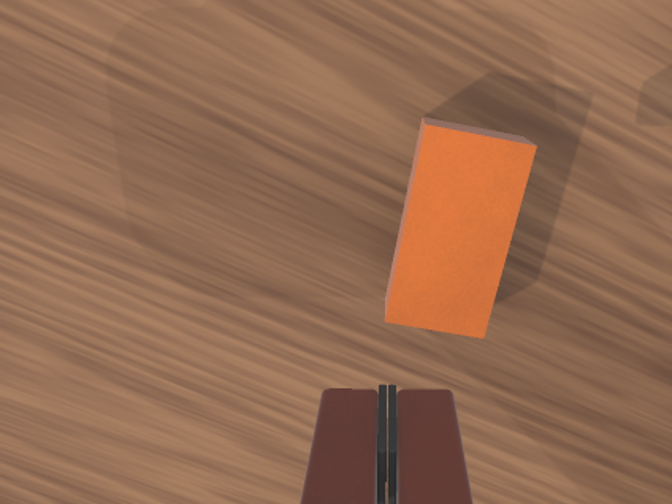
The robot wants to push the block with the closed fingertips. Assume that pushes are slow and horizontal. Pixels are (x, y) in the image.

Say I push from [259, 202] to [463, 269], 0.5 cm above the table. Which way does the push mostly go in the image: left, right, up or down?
right

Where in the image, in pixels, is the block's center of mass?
[453, 229]

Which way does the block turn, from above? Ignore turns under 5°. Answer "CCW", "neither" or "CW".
CCW
